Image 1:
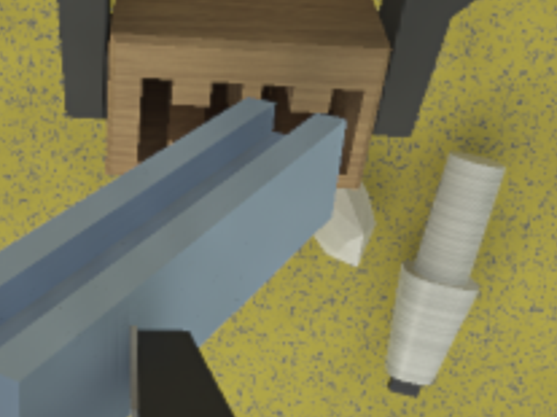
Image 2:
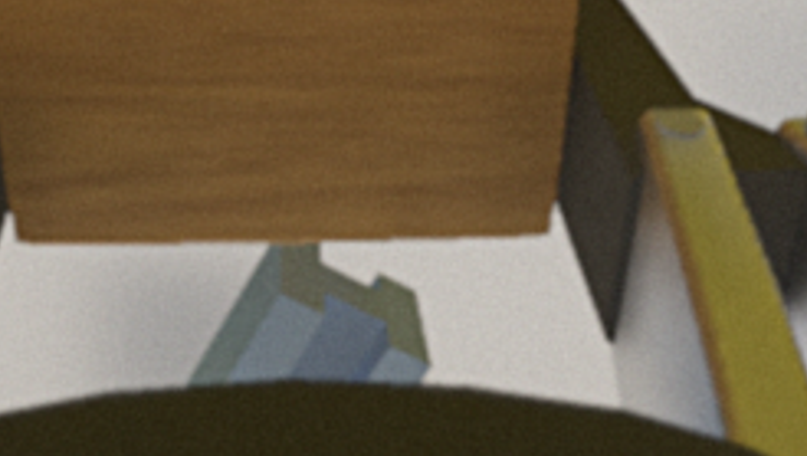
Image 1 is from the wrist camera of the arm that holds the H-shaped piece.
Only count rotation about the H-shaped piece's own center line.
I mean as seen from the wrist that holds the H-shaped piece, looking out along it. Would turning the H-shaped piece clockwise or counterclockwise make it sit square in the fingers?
Counterclockwise
